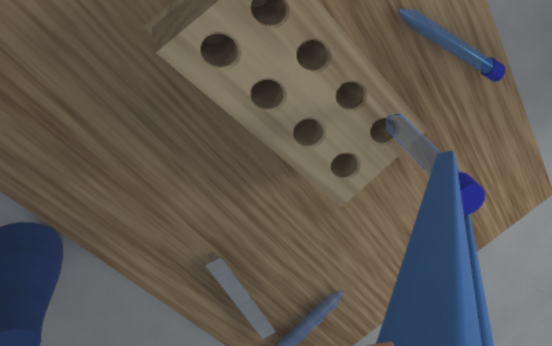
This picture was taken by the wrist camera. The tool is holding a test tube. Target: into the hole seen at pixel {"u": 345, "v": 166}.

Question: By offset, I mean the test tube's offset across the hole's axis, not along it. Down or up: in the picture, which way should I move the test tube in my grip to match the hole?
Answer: down
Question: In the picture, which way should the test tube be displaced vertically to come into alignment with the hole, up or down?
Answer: Down
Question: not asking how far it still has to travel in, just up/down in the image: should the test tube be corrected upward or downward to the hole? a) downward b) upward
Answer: a
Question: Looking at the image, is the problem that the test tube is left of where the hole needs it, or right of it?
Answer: It's right of it.
